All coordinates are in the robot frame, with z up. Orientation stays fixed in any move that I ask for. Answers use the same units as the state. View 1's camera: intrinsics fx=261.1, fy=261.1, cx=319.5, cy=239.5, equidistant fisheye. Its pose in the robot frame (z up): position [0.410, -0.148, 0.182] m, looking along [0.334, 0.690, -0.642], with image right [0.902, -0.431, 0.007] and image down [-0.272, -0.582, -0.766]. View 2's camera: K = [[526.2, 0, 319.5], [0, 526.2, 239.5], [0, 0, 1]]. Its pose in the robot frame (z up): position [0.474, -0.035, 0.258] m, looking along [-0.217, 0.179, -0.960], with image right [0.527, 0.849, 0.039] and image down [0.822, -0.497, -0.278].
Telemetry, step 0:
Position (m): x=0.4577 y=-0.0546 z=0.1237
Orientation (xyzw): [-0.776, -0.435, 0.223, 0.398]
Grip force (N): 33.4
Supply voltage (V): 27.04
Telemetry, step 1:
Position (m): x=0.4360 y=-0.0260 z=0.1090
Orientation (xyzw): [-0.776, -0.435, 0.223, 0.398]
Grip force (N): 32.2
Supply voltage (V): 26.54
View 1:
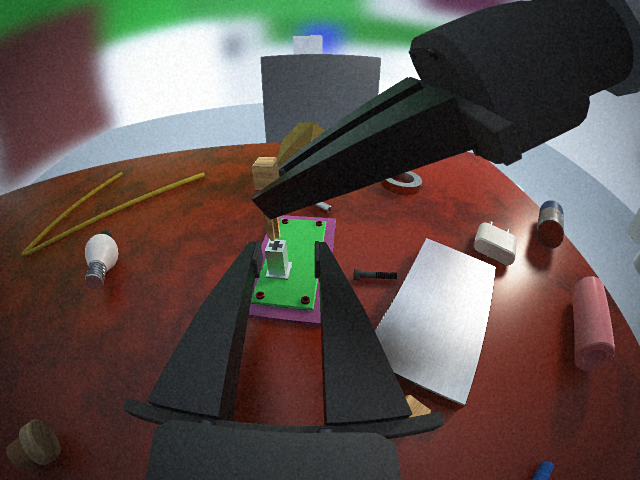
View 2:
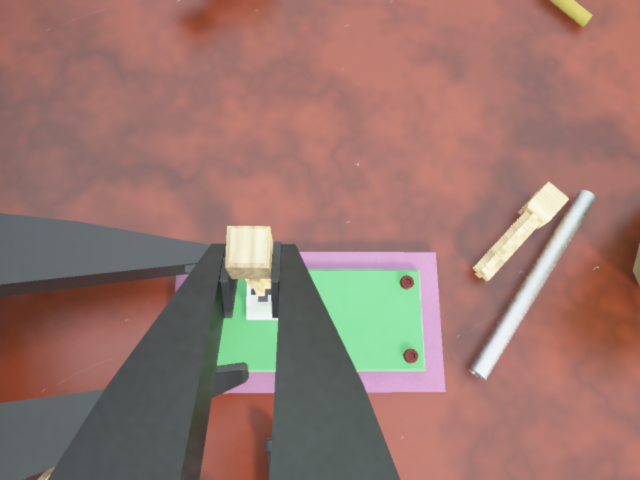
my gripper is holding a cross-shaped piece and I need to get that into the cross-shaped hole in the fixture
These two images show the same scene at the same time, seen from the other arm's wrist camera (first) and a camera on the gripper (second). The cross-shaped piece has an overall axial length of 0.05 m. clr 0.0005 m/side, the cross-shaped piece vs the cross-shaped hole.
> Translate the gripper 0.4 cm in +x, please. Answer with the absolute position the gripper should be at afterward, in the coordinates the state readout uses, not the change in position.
x=0.4400 y=-0.0260 z=0.1090

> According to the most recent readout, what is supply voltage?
26.54 V

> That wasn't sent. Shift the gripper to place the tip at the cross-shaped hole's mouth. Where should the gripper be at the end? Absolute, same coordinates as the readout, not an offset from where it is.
x=0.4364 y=-0.0260 z=0.1019

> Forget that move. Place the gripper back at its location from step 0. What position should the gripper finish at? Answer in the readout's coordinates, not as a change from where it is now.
x=0.4577 y=-0.0546 z=0.1237
